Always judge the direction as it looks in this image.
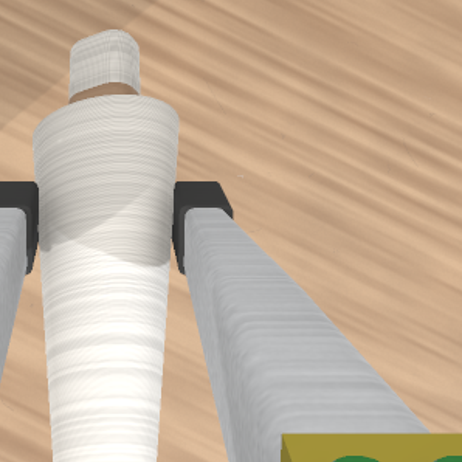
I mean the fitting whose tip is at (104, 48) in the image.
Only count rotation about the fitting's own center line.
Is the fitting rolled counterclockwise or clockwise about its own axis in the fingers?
counterclockwise
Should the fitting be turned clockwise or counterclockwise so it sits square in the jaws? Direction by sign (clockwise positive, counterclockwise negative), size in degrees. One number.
29
